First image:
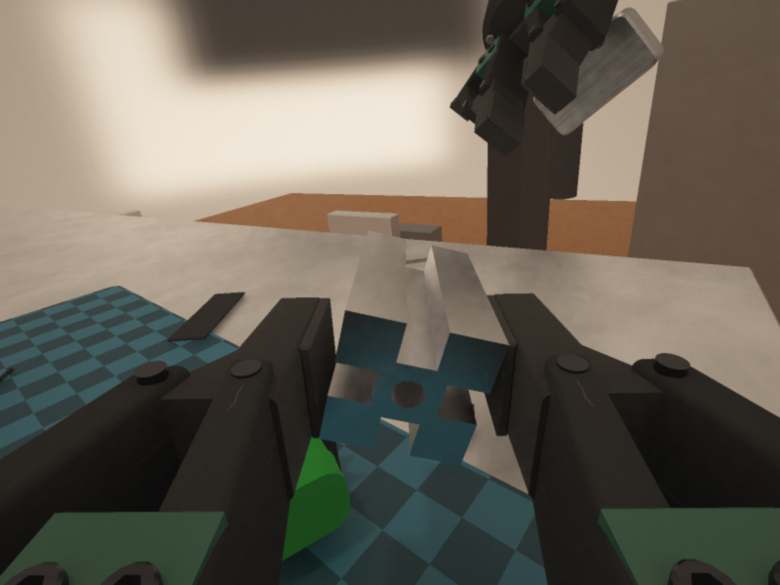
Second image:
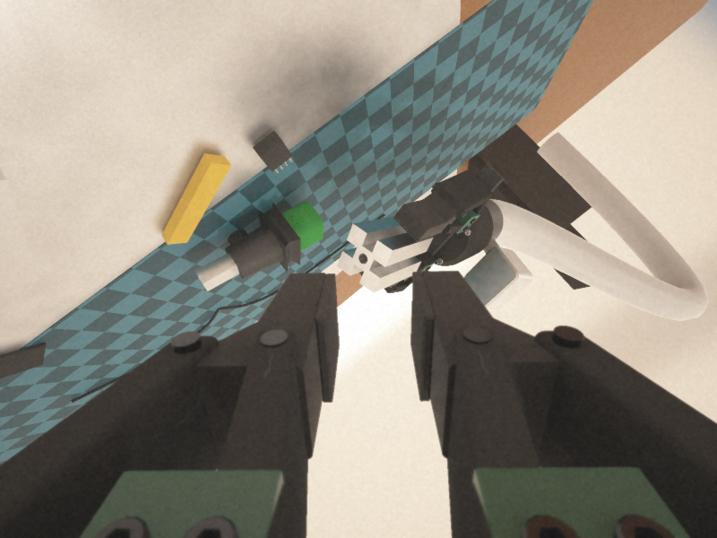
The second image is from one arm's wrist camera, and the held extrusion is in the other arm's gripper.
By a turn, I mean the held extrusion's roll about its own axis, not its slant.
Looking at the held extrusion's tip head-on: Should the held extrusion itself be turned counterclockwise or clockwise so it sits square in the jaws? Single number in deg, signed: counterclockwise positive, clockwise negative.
-15
